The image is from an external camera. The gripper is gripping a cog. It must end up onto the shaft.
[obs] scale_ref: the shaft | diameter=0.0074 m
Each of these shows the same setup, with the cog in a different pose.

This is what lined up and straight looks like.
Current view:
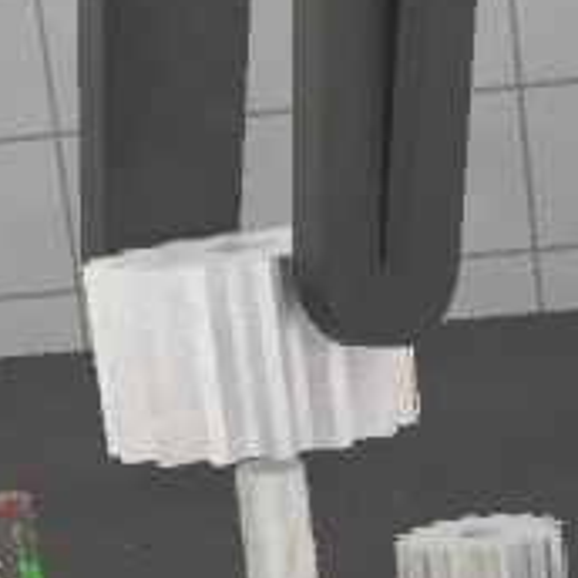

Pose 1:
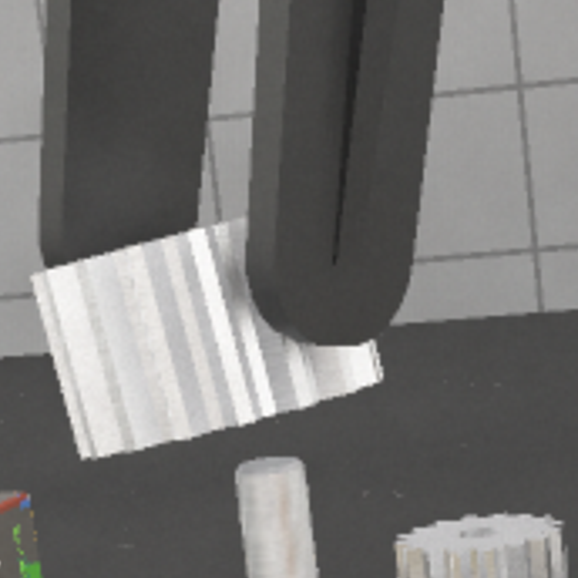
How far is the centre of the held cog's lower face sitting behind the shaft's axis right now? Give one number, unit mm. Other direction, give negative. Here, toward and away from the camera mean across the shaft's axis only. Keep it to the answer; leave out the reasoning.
1.4
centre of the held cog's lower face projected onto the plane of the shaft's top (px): x=238, y=464

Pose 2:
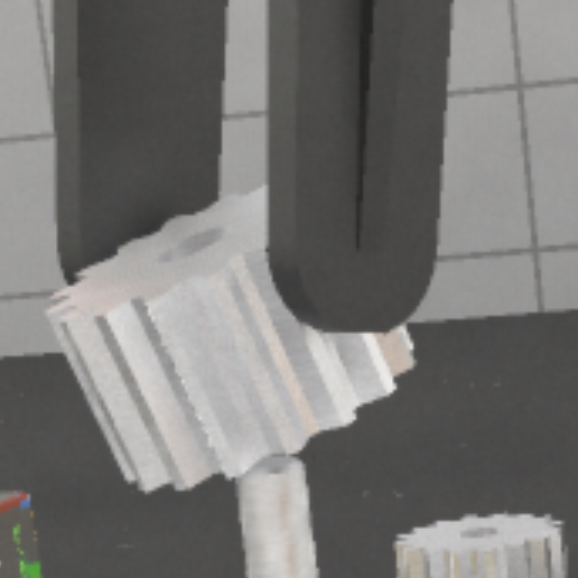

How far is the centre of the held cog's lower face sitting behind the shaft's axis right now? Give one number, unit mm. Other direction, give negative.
-1.2
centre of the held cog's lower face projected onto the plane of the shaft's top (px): x=276, y=463

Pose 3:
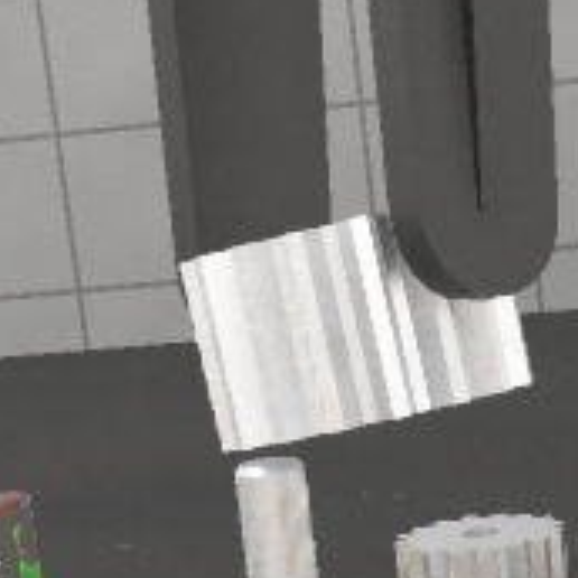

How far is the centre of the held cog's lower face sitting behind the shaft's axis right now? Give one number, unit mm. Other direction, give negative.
-4.8
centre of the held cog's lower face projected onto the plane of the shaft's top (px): x=383, y=457

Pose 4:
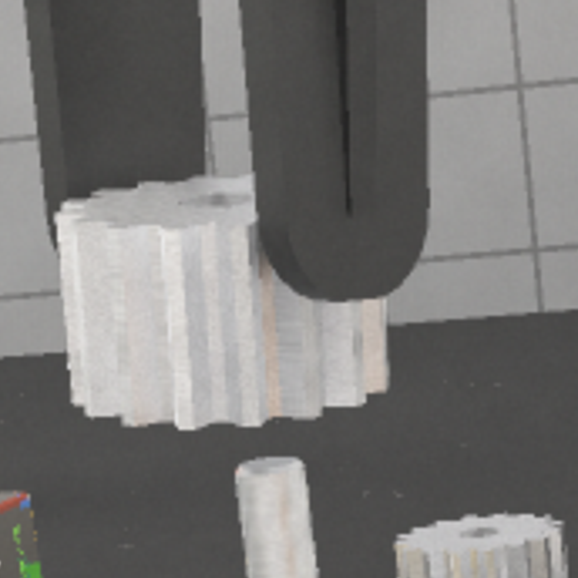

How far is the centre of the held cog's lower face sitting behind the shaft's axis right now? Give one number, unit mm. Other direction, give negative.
-2.2
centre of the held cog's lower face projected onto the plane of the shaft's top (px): x=242, y=469

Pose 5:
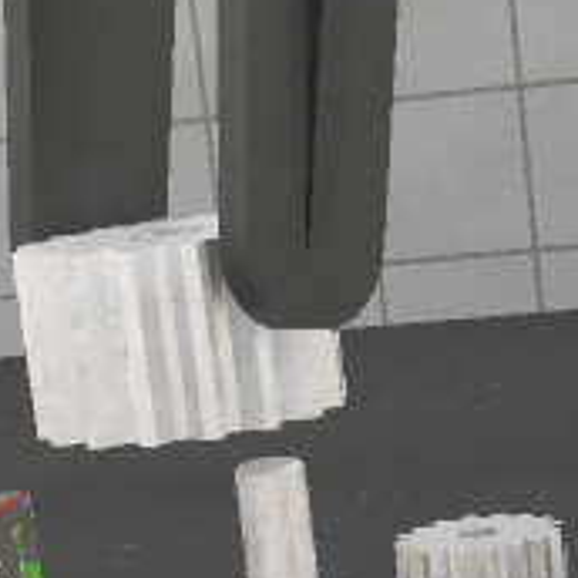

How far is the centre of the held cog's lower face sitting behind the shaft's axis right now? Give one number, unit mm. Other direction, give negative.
4.1
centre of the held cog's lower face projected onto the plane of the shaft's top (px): x=199, y=464

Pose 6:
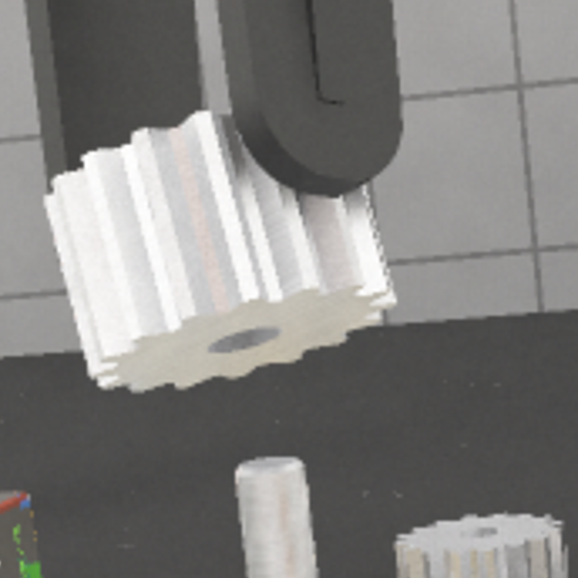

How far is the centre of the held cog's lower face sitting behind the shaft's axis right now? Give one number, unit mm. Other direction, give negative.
1.2
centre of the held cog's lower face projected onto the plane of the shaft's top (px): x=259, y=461

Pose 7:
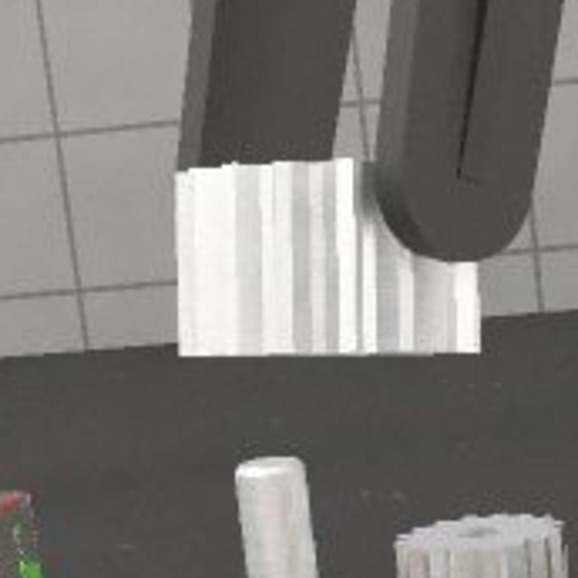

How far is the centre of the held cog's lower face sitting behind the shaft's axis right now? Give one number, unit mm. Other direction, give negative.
12.8
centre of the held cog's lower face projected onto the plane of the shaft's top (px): x=339, y=433
